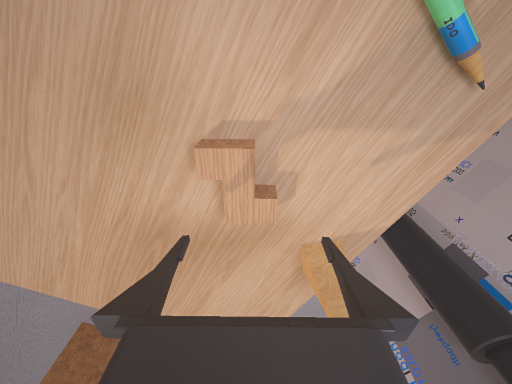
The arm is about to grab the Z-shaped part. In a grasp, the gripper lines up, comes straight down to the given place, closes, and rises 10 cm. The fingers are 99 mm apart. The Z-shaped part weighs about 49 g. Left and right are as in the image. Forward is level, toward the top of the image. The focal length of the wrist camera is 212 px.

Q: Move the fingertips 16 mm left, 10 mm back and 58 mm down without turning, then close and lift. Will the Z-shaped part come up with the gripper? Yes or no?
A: Yes

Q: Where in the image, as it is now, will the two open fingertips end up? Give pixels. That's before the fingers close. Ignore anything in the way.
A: [191, 206] and [289, 207]
